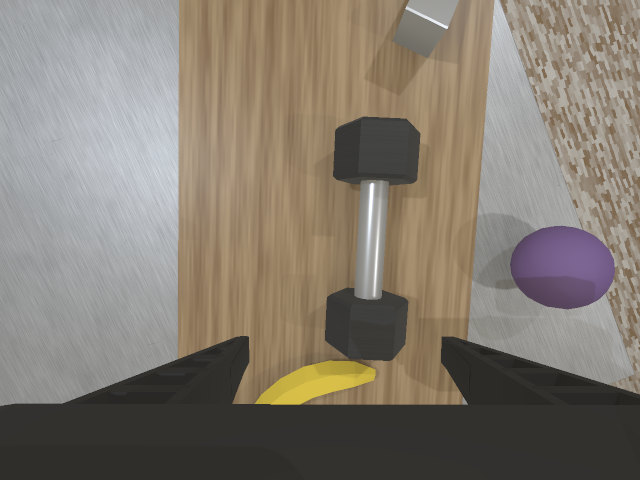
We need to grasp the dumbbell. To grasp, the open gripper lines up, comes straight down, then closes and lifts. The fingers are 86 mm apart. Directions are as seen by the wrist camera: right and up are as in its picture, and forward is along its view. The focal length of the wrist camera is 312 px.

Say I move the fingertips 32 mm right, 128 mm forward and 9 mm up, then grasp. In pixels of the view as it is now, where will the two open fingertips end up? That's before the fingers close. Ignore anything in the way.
(320, 286) and (421, 286)

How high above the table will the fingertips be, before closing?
39 mm

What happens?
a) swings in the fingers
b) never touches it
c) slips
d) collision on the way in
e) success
c

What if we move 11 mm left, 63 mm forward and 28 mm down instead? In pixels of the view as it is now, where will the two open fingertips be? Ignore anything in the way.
(254, 358) and (386, 358)

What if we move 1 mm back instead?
(248, 350) and (442, 350)

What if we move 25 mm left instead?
(194, 349) and (385, 349)

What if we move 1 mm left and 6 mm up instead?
(247, 334) and (438, 334)

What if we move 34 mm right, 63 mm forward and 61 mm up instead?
(324, 221) and (456, 221)

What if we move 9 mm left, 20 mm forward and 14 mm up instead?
(240, 307) and (408, 307)

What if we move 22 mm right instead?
(298, 349) and (490, 349)
